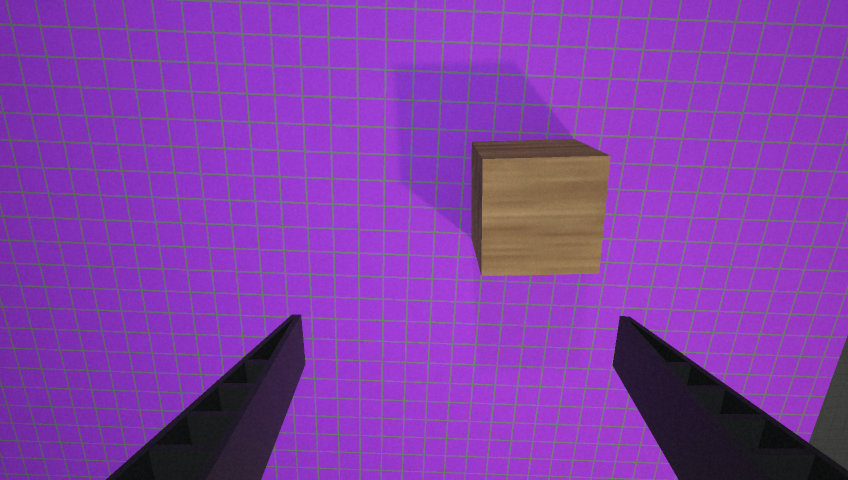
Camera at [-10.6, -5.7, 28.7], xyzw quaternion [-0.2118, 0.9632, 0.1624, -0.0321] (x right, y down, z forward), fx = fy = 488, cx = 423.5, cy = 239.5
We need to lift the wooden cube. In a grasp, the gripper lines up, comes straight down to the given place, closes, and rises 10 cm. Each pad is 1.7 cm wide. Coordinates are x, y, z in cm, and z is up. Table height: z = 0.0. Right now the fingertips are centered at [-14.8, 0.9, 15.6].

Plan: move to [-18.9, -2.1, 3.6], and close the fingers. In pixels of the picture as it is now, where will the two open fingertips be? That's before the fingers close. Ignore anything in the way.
[449, 205] and [628, 205]

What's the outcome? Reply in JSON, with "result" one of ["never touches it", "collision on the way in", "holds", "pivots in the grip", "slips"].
{"result": "holds"}
